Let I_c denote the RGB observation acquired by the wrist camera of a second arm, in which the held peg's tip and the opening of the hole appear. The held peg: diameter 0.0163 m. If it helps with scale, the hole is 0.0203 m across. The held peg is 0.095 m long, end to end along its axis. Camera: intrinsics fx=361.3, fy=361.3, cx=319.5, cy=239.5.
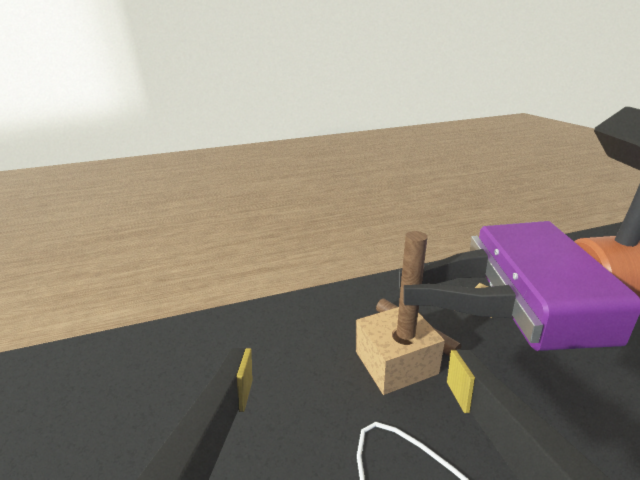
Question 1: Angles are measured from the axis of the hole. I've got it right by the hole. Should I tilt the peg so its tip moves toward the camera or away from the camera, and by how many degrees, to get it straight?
Tip away from the camera, 2°
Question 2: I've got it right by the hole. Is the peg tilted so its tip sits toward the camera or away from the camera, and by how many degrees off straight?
Tip toward the camera, 2°
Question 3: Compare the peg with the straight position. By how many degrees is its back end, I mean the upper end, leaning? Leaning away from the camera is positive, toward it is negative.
+2°
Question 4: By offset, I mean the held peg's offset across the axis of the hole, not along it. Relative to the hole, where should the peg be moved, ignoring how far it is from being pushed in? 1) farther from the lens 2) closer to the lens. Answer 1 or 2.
1
